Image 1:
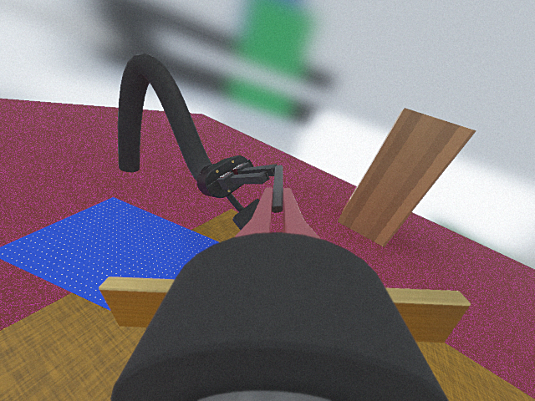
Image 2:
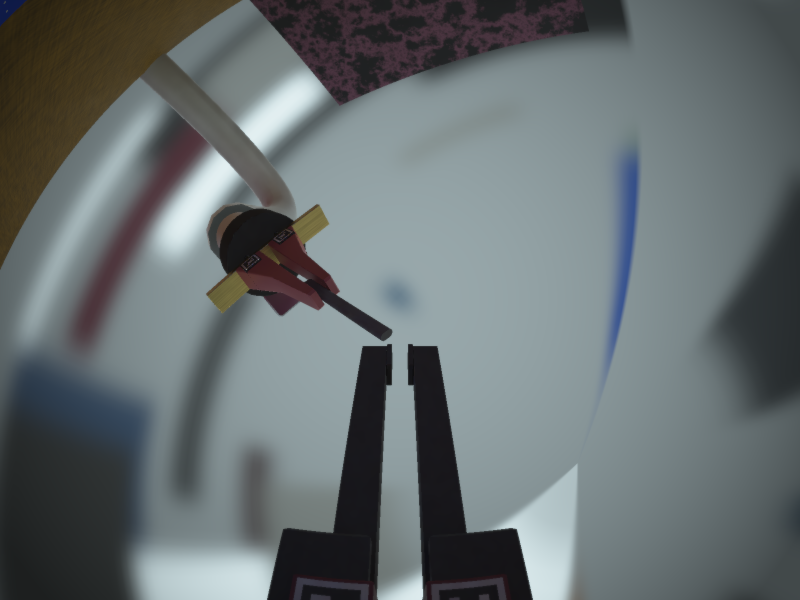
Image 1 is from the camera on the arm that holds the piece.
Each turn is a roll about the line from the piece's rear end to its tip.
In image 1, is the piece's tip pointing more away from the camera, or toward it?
away
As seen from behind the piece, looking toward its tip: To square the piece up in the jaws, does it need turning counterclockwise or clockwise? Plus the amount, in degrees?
clockwise, 13 deg
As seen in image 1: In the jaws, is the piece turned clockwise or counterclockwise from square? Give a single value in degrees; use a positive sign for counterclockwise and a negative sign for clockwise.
13
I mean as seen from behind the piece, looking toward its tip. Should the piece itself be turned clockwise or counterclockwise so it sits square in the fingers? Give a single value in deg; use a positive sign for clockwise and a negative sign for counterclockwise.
13
